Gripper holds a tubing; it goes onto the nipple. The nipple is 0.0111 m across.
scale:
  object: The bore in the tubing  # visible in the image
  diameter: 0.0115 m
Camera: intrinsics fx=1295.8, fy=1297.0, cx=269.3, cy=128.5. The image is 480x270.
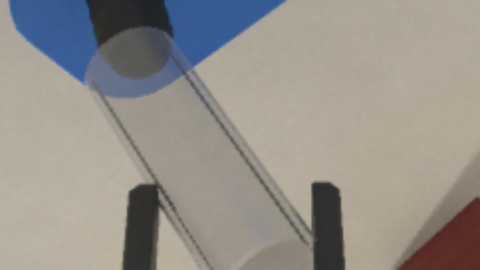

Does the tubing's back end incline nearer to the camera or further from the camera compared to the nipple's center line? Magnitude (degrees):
further, 3°
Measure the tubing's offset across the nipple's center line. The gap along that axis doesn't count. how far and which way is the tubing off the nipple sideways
1.7 mm left
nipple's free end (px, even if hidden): x=139, y=55
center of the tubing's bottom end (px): x=130, y=66
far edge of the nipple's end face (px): x=145, y=77
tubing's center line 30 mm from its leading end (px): x=228, y=211
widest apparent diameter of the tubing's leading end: 100 px
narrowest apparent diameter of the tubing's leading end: 68 px
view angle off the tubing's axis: 47°
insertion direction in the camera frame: [-0.25, -0.69, 0.68]
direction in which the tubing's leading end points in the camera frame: [-0.48, -0.63, 0.61]
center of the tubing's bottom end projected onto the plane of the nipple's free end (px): x=128, y=57
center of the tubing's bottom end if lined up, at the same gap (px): x=142, y=64
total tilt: 14°
